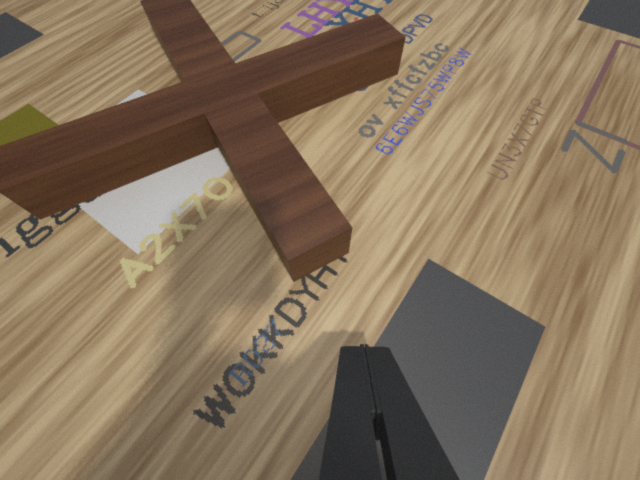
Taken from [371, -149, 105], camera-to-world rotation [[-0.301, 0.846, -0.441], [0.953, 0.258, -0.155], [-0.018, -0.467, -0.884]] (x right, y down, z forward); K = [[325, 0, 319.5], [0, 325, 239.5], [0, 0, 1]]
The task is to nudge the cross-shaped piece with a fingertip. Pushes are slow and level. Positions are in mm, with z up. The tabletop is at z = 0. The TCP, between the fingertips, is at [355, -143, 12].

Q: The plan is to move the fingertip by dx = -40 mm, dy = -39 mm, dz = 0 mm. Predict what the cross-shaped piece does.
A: It slides along with almost no turn.
